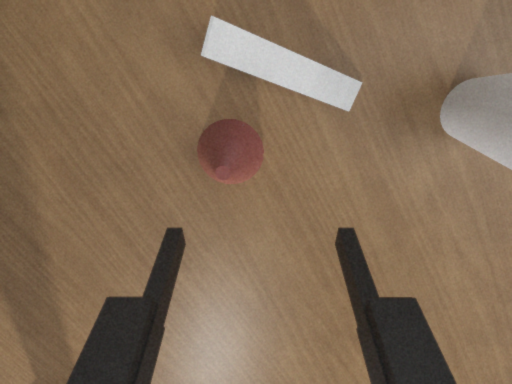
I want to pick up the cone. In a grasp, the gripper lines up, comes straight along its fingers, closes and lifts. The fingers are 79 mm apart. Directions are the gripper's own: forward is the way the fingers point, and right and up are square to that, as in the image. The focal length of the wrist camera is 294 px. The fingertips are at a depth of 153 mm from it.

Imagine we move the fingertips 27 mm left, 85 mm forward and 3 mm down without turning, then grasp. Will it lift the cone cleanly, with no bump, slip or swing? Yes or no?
Yes

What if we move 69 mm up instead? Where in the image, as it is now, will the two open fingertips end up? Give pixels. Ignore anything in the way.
(155, 106) and (364, 105)

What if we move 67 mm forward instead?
(203, 167) and (316, 167)
